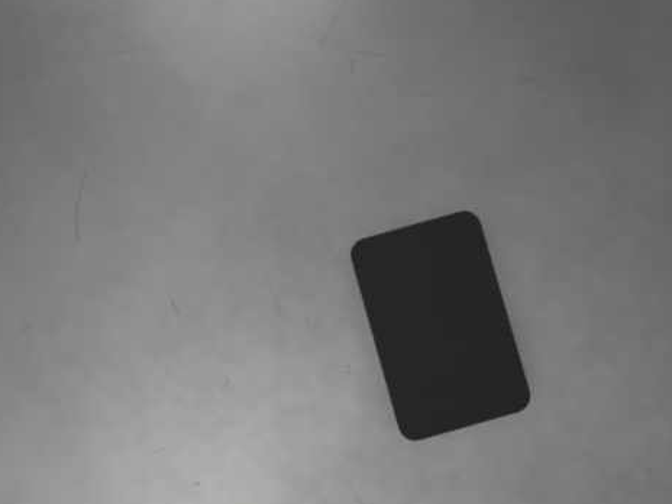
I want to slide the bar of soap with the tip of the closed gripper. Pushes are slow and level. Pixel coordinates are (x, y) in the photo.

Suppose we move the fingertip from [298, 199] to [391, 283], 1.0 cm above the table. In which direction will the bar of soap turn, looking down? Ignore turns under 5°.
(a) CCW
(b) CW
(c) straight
c
